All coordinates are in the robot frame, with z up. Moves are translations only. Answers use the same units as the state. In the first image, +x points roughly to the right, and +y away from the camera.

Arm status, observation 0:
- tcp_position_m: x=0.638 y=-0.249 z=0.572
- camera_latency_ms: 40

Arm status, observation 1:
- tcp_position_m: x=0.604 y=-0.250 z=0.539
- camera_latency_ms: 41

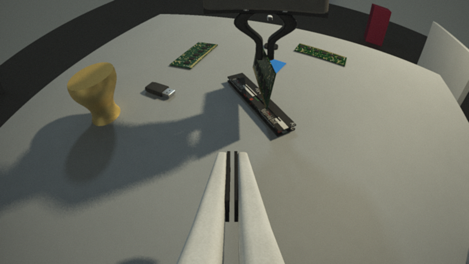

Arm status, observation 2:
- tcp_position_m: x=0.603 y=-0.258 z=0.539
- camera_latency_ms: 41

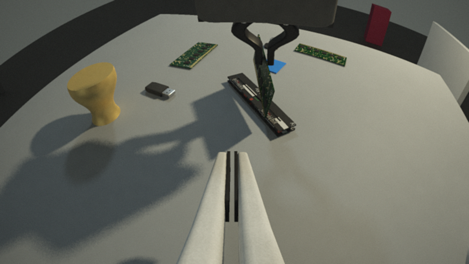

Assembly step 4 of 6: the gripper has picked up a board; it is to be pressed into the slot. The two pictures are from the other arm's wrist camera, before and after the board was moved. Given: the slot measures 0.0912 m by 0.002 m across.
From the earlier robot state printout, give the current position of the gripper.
x=0.603 y=-0.258 z=0.539
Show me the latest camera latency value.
41 ms
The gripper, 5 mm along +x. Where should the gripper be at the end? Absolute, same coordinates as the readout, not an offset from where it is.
x=0.608 y=-0.258 z=0.539
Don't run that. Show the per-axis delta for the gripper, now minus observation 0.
x=-0.035 y=-0.009 z=-0.033
